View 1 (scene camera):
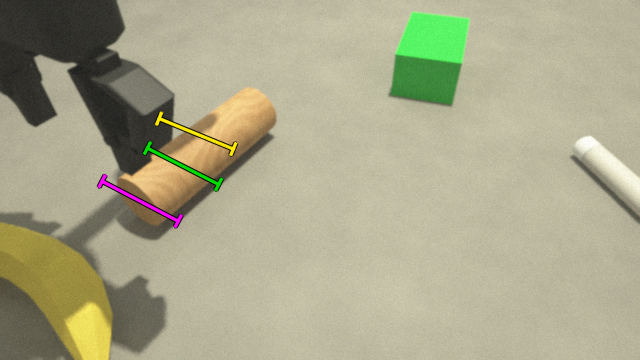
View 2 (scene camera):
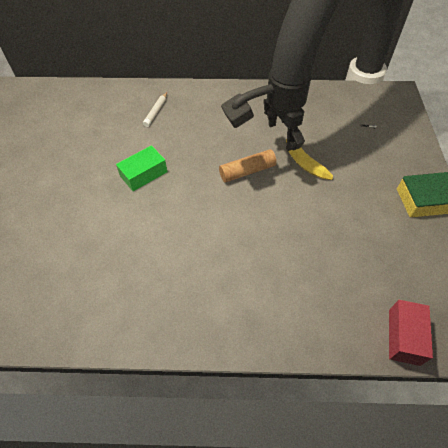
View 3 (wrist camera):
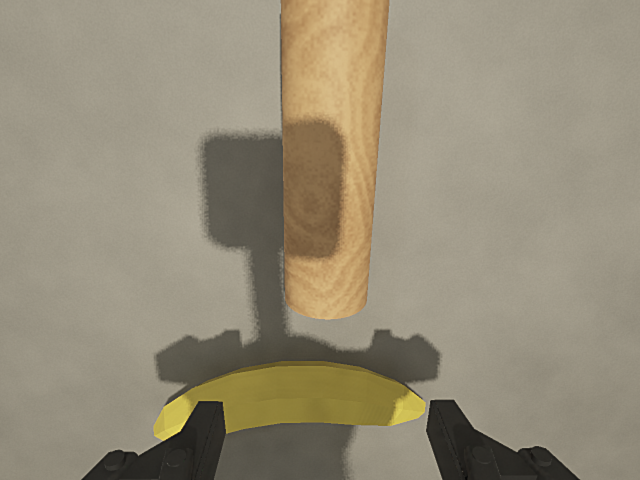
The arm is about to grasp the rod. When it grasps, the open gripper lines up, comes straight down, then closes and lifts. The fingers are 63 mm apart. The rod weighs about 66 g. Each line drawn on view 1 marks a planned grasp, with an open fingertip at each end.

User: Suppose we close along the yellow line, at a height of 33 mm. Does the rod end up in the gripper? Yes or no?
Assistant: No
